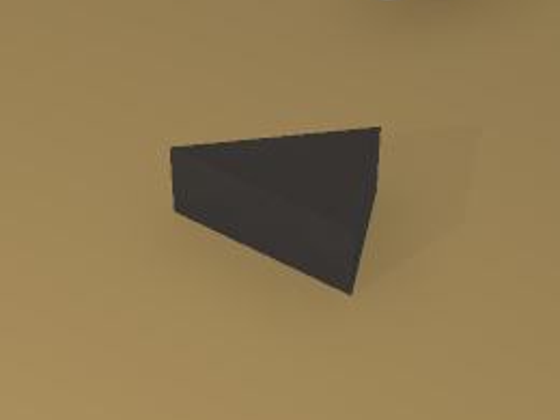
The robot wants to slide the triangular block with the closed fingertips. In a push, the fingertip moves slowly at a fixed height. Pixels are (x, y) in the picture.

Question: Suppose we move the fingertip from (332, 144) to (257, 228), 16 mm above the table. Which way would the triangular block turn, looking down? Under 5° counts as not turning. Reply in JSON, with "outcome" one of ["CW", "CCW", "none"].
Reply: {"outcome": "CCW"}
